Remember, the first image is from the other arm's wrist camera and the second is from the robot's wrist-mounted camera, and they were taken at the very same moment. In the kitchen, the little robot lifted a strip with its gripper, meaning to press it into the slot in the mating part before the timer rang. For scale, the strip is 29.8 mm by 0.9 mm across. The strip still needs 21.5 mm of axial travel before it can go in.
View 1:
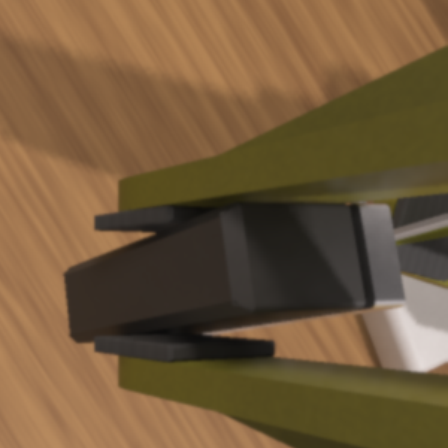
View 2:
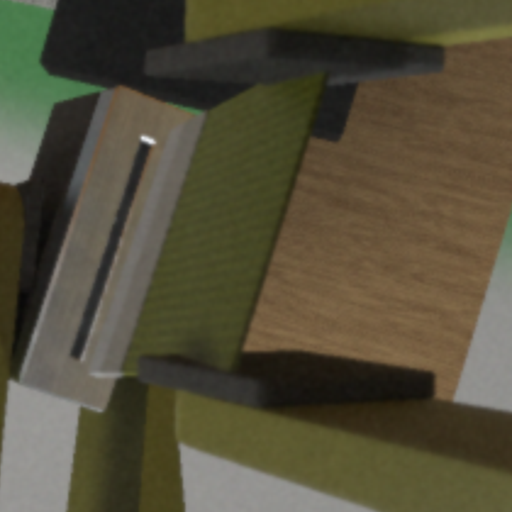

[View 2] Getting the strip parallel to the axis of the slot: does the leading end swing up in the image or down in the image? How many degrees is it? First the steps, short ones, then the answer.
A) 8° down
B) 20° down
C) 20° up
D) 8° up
Leading end at [133, 250]
30 mm back along its center line: [258, 213]
If it were straight, that would be at [284, 260]
The difference has a component of 45.4 px up in the image
At about 11.41 px/mm, that's 45.4 / 11.41 = 4.0 mm
Its tail end leans asin(4.0 / 30) = 8° that way, so its leading end points down in the image
=> D

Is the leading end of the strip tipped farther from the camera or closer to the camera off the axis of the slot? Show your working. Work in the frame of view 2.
Leading end at [133, 250]
30 mm back along its center line: [258, 213]
If it were straight, that would be at [284, 260]
The difference has a component of 26.7 px closer to the camera
At about 10.43 px/mm, that's 26.7 / 10.43 = 2.6 mm
Its tail end leans asin(2.6 / 30) = 5° that way, so its leading end points farther from the camera
=> Farther

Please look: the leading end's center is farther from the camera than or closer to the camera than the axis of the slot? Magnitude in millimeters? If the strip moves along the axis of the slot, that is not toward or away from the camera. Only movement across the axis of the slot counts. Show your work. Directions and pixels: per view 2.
View 2: leading end at [133, 250], slot at [112, 248]
View 1: leading end at [386, 234], slot at [271, 282]
Let g be the gap along the axis, d the offset away from view 2's camera, and s the offset downward in view 2
s ≈ 0.1 mm
In view 2 it looks 2.3 mm out along the axis: 0.41 g + 0.91 d = 2.3
In view 1 it looks 16.4 mm out along the axis: 0.73 g - 0.08 d + 0.67 s = 16.4
Solving: g = 21.6 mm, d = -7.2 mm
=> Closer, 7.2 mm

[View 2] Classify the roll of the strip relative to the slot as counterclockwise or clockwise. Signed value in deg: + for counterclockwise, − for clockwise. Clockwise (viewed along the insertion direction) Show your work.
Across its leading end, its midline runs from [92, 371] to [172, 134]
Matched to the slot, that would run from [98, 373] to [167, 132]
So it's rolled about 3° clockwise
=> -3

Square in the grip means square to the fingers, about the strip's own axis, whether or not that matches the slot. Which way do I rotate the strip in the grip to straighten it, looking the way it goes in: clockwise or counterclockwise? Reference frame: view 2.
counterclockwise

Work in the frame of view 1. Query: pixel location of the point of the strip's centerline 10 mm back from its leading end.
[426, 228]

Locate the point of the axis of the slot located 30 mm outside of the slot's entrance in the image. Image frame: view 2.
[230, 256]

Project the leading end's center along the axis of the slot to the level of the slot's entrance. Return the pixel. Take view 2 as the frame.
[61, 245]

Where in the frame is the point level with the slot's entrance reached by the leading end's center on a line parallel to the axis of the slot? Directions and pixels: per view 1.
[274, 234]
